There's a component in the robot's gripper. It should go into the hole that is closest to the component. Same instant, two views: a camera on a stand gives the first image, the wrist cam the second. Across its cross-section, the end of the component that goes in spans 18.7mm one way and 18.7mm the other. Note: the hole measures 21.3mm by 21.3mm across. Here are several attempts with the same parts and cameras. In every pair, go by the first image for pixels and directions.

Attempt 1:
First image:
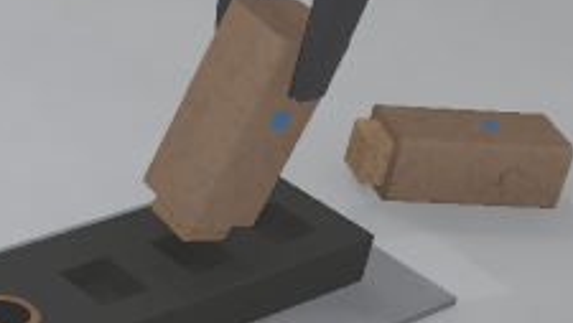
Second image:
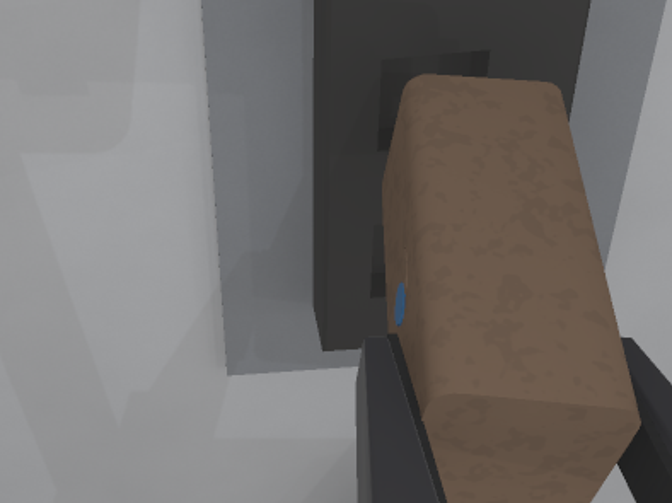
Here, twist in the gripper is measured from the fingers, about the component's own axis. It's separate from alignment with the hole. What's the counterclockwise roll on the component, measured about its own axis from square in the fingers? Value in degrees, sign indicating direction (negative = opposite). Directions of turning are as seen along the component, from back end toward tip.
1
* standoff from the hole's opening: 0.84 cm

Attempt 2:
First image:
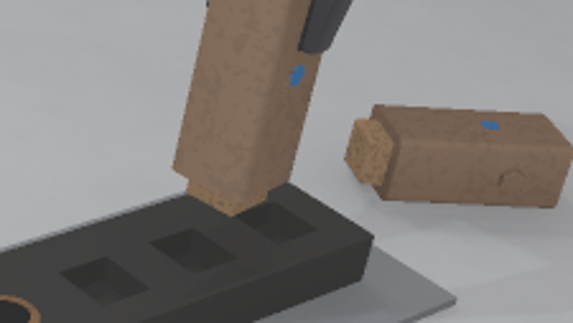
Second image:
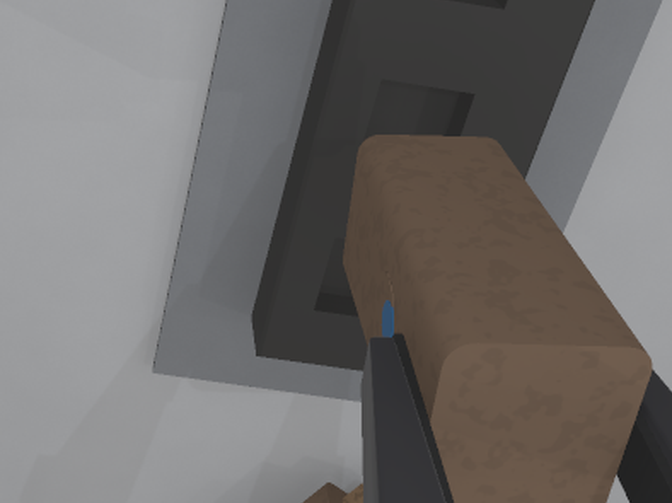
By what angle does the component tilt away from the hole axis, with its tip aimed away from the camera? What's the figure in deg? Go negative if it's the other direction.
0
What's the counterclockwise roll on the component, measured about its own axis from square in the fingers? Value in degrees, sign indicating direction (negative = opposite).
-1
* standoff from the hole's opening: 2.17 cm

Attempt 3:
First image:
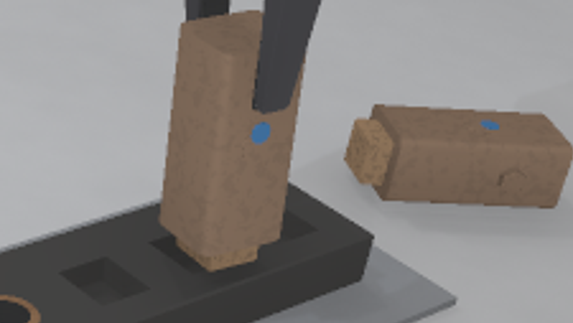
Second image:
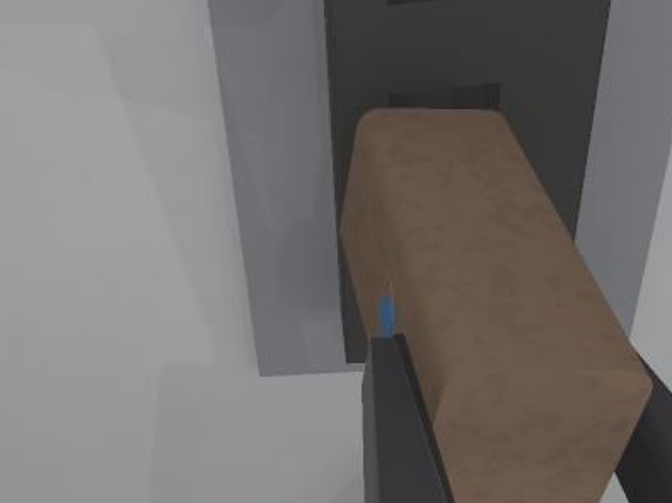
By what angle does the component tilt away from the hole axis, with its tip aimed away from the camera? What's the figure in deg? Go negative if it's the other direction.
-1
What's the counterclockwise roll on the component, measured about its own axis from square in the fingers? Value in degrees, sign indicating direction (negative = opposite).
-1
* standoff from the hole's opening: 0.18 cm

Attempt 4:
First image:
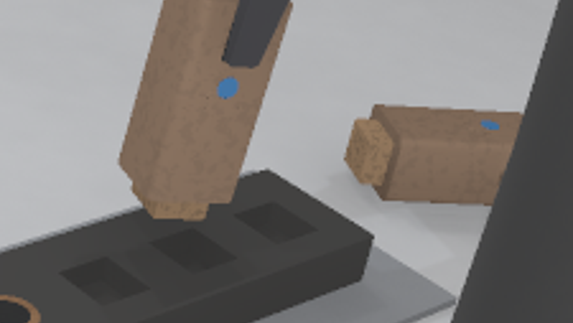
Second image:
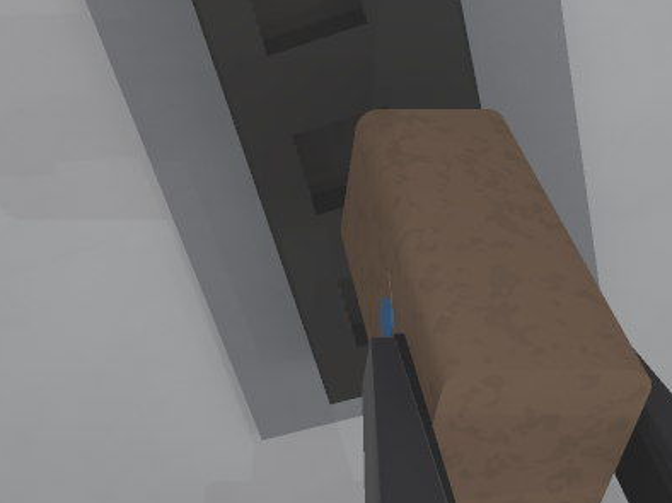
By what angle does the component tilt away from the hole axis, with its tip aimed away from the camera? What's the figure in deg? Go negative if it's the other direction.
-3
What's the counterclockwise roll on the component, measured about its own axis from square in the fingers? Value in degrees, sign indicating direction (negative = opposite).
0
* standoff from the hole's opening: 1.24 cm
